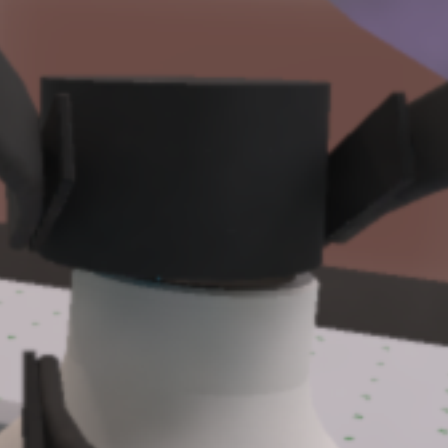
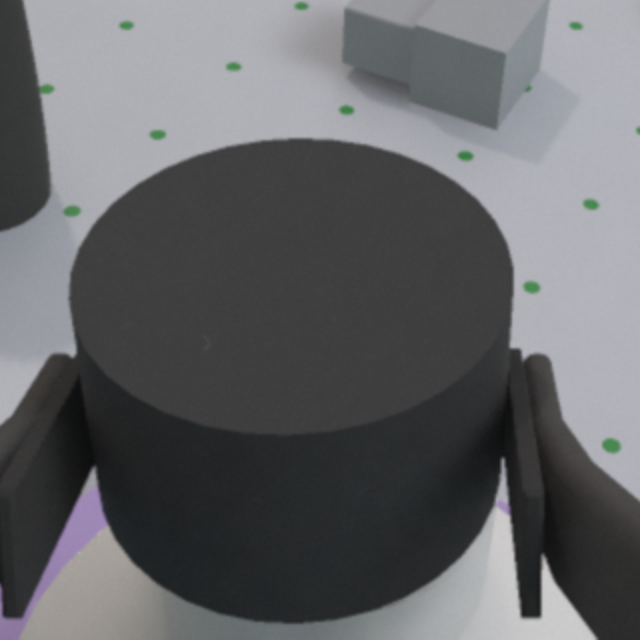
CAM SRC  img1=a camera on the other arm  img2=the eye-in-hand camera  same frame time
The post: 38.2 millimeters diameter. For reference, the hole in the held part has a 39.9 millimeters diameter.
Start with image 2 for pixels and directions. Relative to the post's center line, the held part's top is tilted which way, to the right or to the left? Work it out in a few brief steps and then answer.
Leading end at (301, 458)
20 mm back along its center line: (295, 325)
If it were straight, that would be at (305, 329)
The difference has a component of 10.1 px to the left
At about 9.76 px/mm, that's 10.1 / 9.76 = 1.0 mm
Its top leans asin(1.0 / 20) = 3° that way, so its leading end points to the right
Answer: Left

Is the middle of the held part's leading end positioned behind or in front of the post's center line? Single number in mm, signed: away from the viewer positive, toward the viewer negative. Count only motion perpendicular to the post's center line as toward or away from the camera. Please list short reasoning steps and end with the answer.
Image 2: leading end at (301, 458), post at (328, 466)
Image 1: leading end at (177, 255), post at (194, 265)
Let g be the gap along the axis, d the offset away from image 2's camera, and s the offset to the right in image 2
s ≈ -3.0 mm
In image 2 it looks 0.8 mm out along the axis: 0.65 g + 0.76 d + 0.01 s = 0.8
In image 1 it looks 1.2 mm out along the axis: 0.98 g + 0.17 d + 0.05 s = 1.2
Solving: g = 1.4 mm, d = -0.1 mm
Answer: -0.1
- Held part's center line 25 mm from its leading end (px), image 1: (183, 96)
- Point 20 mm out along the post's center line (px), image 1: (207, 139)
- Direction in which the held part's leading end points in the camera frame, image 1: [-0.02, 0.99, 0.12]
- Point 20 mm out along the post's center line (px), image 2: (334, 339)
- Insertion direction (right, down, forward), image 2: [-0.07, 0.77, 0.63]
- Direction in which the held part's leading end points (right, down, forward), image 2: [-0.02, 0.79, 0.61]
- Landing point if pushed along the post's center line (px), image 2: (300, 466)
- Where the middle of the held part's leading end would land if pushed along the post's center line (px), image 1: (176, 264)
